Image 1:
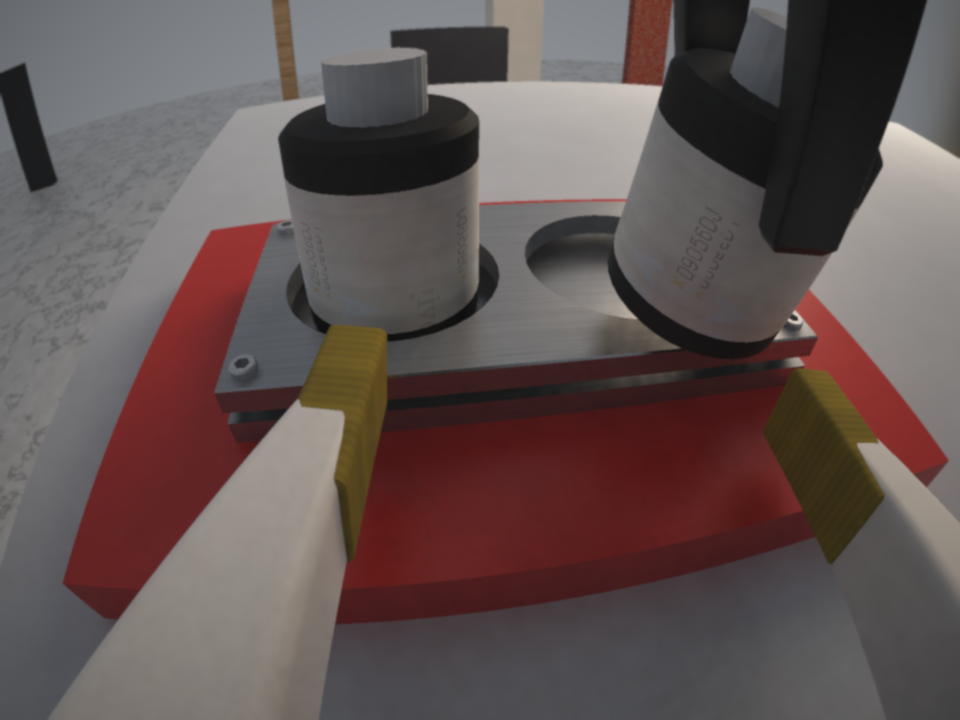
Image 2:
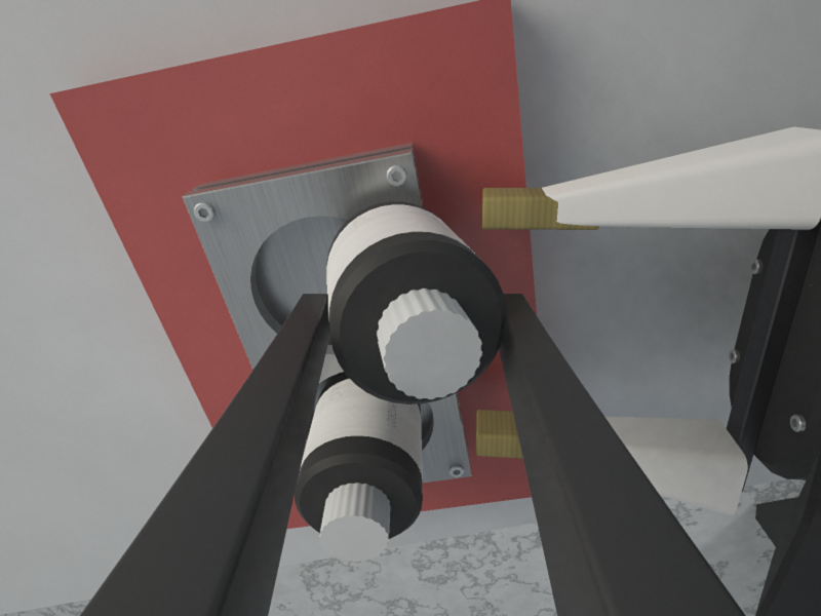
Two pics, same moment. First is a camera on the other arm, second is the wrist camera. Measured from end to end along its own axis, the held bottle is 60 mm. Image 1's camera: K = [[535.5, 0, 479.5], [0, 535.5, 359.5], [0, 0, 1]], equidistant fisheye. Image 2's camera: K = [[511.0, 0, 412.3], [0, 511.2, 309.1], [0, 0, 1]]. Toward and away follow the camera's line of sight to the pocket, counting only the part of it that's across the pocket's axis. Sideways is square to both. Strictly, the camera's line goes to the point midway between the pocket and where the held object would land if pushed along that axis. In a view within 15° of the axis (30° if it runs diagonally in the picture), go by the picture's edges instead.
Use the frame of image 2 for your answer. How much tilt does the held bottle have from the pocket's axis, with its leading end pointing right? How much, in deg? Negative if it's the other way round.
-8
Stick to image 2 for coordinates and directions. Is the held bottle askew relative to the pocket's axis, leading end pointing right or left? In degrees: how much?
left, 8°
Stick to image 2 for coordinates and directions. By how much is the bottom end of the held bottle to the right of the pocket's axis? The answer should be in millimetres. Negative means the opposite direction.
+18.6
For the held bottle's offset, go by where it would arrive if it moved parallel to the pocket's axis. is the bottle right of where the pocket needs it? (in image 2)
yes
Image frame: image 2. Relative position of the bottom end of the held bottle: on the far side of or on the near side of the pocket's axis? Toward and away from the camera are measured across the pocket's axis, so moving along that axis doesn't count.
near side
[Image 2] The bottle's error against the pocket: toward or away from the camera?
Toward
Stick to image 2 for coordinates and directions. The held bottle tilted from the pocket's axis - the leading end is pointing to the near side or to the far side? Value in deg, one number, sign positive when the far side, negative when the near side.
+8
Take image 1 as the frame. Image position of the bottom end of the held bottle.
(693,291)
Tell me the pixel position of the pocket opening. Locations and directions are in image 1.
(624,259)
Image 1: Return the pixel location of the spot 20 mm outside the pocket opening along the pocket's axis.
(636,186)
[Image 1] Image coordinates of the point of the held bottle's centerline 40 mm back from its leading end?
(768,132)
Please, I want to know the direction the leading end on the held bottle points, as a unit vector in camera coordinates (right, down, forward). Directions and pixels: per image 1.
[-0.10, 0.62, 0.78]
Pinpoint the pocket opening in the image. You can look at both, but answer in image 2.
(328,290)
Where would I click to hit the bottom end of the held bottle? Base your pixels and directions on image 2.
(393,266)
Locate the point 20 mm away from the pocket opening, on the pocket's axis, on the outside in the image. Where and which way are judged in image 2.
(318,320)
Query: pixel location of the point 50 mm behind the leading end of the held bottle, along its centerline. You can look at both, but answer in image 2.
(424,335)
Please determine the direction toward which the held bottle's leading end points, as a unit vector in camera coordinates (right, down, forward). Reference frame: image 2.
[-0.17, -0.38, 0.91]
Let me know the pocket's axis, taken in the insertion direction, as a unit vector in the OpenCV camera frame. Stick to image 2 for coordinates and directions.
[0.00, -0.48, 0.88]
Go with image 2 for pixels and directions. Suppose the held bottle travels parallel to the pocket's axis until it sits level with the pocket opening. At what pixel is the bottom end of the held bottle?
(393,259)
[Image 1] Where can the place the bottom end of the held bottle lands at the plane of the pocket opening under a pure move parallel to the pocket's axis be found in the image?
(687,313)
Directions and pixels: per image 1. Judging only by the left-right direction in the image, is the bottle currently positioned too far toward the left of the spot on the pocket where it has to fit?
No
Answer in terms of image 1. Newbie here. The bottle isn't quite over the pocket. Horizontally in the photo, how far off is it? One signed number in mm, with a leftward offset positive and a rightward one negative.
-17.7 mm
